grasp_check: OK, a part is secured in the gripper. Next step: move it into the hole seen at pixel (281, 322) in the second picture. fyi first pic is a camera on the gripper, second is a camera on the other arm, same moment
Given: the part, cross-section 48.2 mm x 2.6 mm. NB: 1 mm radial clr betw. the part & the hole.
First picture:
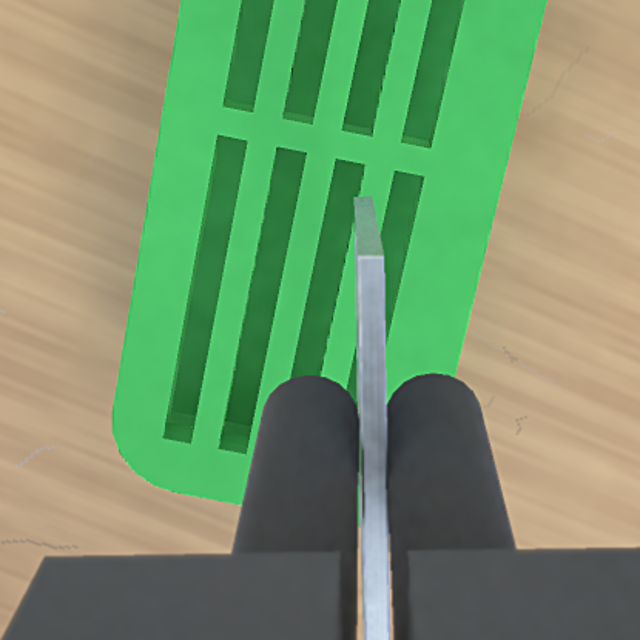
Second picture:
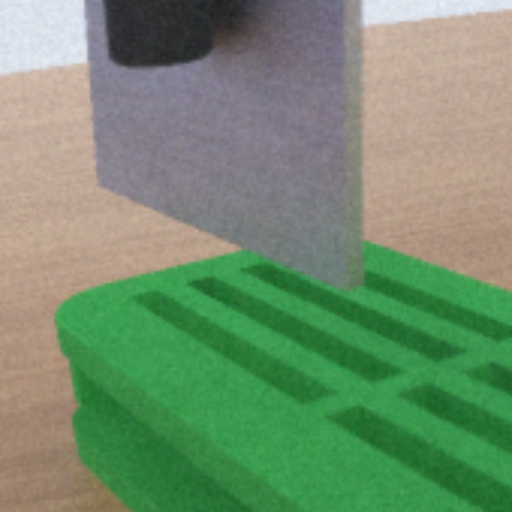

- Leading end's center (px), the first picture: [365, 366]
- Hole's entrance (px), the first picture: [318, 316]
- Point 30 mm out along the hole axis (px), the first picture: [305, 412]
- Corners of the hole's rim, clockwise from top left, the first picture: [335, 158], [366, 164], [301, 464], [273, 459]
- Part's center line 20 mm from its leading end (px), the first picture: [369, 417]
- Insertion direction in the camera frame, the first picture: [0.01, -0.22, 0.98]
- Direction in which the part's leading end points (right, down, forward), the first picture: [-0.02, -0.08, 1.00]
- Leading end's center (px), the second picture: [216, 231]
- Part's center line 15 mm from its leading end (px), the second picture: [210, 114]
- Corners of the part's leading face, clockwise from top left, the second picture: [97, 186], [113, 182], [363, 286], [347, 293]
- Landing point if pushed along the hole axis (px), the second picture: [228, 336]
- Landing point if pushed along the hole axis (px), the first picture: [366, 326]

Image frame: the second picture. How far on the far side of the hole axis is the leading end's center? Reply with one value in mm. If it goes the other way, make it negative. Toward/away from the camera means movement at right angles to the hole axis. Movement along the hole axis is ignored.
-3

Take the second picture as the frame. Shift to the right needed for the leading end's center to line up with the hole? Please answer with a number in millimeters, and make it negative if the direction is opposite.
7

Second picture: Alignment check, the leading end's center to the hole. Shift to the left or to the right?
Right

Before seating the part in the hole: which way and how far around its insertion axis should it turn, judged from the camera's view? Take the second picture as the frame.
clockwise 13°

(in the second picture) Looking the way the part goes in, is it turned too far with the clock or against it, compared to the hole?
Against it

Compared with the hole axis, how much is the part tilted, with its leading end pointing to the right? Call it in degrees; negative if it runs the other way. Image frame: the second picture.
-3

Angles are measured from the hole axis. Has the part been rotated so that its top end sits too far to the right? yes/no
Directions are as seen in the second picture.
yes

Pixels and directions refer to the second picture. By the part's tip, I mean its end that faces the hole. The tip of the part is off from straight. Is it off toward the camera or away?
away

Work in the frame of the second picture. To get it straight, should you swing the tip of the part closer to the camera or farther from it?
closer

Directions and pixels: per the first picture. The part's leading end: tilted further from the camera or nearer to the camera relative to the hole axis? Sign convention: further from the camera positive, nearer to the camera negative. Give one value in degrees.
8

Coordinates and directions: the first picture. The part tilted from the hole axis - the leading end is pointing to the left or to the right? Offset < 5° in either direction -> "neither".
neither
